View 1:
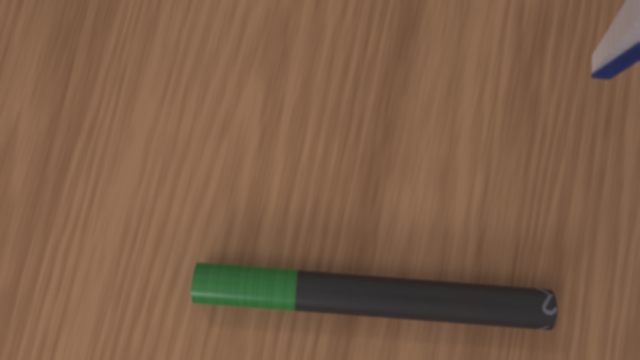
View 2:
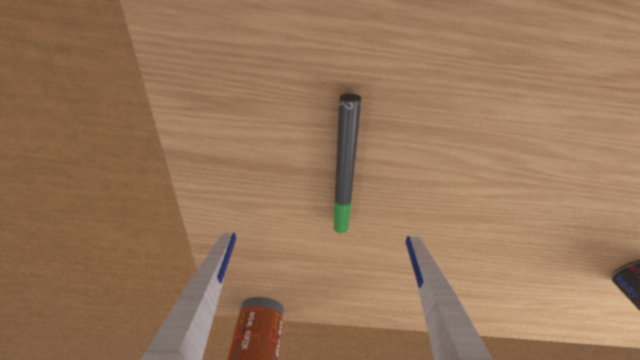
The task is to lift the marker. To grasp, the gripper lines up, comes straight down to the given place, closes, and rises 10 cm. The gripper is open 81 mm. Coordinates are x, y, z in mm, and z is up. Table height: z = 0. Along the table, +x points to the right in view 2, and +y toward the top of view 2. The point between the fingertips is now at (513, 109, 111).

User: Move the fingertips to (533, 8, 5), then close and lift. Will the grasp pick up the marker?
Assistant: Yes.

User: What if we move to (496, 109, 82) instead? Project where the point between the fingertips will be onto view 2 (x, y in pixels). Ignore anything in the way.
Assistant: (290, 196)

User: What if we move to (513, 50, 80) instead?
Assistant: (321, 256)

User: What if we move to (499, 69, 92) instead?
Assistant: (298, 254)
